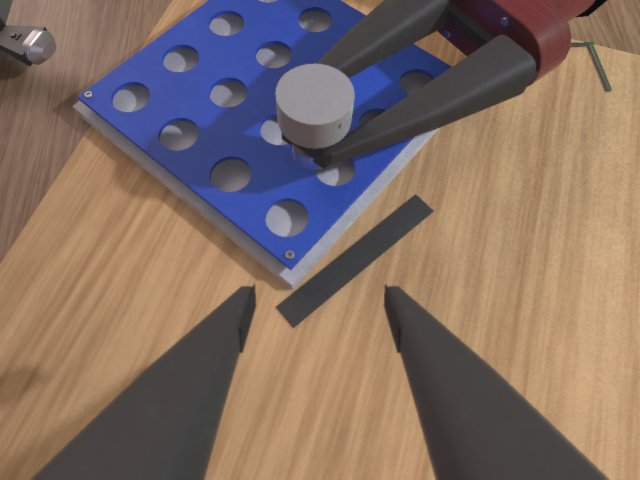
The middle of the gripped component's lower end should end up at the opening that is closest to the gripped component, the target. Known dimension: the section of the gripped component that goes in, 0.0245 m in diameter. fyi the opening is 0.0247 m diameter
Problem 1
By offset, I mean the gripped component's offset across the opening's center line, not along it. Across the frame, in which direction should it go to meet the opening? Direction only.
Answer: right
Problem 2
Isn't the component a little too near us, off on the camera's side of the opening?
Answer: No
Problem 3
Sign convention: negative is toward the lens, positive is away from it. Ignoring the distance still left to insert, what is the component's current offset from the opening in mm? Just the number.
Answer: 1.7
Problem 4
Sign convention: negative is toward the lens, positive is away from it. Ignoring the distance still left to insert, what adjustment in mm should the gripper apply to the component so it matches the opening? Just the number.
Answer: -1.7
